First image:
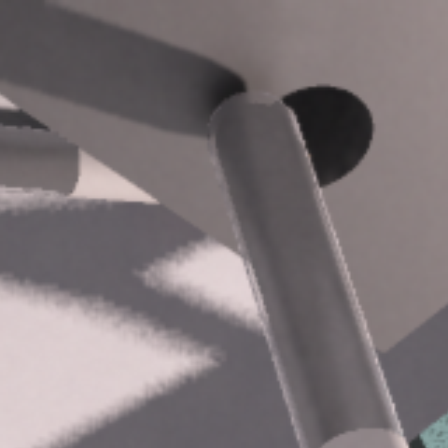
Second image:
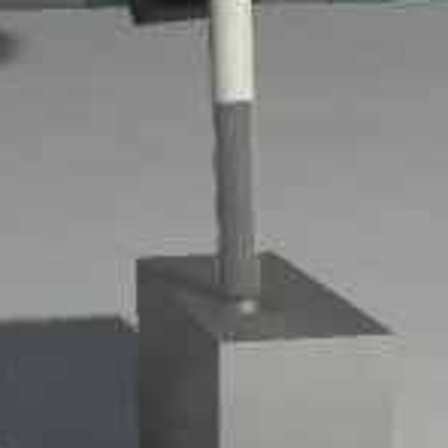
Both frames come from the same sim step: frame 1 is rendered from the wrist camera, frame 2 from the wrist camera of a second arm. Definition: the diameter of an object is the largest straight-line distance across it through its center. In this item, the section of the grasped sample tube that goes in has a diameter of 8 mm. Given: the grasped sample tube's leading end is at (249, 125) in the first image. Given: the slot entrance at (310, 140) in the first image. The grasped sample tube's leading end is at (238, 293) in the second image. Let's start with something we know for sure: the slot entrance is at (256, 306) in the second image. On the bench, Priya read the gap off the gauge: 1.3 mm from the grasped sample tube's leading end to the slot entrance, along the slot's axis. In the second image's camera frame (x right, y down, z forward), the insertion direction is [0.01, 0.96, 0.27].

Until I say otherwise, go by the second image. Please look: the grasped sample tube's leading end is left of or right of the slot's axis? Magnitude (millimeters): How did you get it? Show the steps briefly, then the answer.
Leading end at (238, 293), slot at (256, 306)
Gap along the axis ≈ 1.3 mm
Pushed straight in, it lands at (238, 300)
Its miss has a component of 17.8 px left
Scale that way ≈ 5.16 px/mm
Offset = 17.8 / 5.16 = 3.4 mm
Answer: 3.4 mm left
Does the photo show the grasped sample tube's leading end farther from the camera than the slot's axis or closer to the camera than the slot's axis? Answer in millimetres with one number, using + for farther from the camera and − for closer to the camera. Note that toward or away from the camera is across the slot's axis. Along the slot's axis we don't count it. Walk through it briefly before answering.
The second image: leading end at (238, 293), slot at (256, 306)
The first image: leading end at (249, 125), slot at (310, 140)
Let g be the gap along the axis, d the offset away from the second image's camera, and s the offset to the right in the second image
s ≈ -3.5 mm
In the second image it looks 2.5 mm out along the axis: 0.98 g + 0.2 d = 2.5
In the first image it looks -3.0 mm out along the axis: 0.7 g - 0.7 d - 0.12 s = -3.0
Solving: g = 1.3 mm, d = 6.2 mm
Answer: 6.2
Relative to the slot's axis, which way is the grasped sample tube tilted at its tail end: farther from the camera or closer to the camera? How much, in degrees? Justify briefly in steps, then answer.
If it were straight, the grasped sample tube would be seen about 79° from end-on
It's seen about 79° from end-on
Its tail end leans 79 - 79 = 0°
Answer: 0°
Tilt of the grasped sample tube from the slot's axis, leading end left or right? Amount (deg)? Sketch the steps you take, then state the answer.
Leading end at (238, 293)
50 mm back along its center line: (230, 29)
If it were straight, that would be at (239, 29)
The difference has a component of 9.3 px left
At about 5.34 px/mm, that's 9.3 / 5.34 = 1.7 mm
Its tail end leans asin(1.7 / 50) = 2° that way, so its leading end points right
Answer: 2° right
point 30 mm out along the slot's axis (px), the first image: (411, 393)
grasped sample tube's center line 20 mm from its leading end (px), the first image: (305, 297)
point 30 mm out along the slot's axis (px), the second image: (257, 148)
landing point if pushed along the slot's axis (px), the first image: (245, 114)
